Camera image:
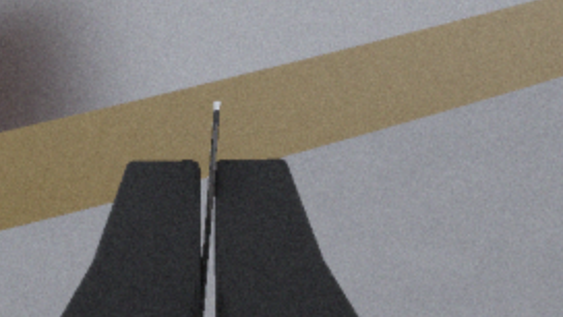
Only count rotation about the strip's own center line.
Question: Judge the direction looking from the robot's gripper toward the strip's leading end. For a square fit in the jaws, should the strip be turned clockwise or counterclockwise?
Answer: Counterclockwise
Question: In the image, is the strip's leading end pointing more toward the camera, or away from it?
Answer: Away
